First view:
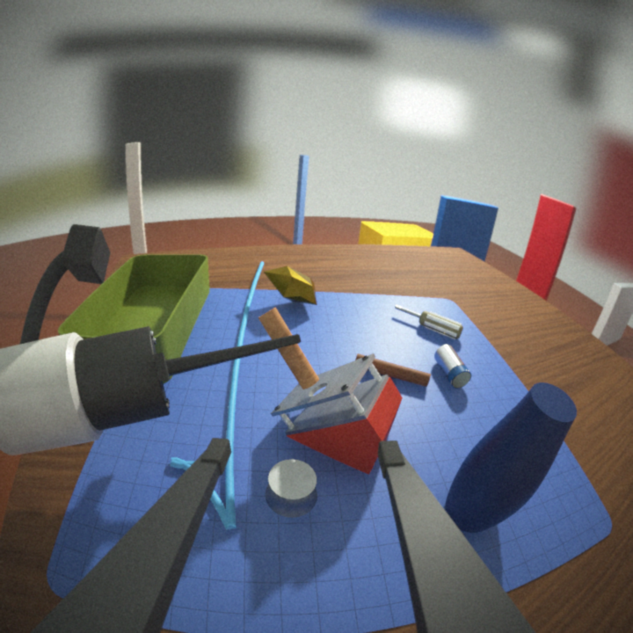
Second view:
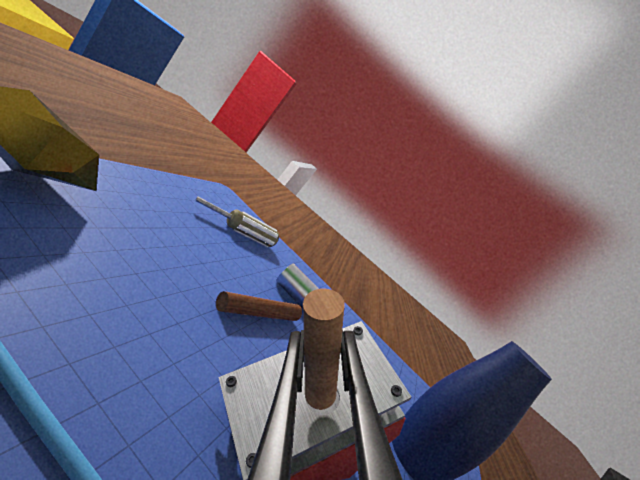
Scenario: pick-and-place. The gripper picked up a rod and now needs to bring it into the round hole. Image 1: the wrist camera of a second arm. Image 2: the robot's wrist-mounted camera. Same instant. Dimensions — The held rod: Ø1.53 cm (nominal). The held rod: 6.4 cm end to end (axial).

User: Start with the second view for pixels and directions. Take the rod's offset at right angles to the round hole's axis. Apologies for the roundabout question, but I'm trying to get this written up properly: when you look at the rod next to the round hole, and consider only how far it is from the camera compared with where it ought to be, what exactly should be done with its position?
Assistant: Move it farther from the camera

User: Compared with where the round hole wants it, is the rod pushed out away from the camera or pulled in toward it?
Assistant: Pulled in

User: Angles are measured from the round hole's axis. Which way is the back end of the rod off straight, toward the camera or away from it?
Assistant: Away from the camera, by 2°.

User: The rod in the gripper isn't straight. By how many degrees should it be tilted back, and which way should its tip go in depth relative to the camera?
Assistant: 2°, tip away from the camera

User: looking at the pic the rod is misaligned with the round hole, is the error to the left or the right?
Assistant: to the left

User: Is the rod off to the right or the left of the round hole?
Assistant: It's off to the left.

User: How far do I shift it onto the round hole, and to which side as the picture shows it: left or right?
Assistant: 1 mm to the right
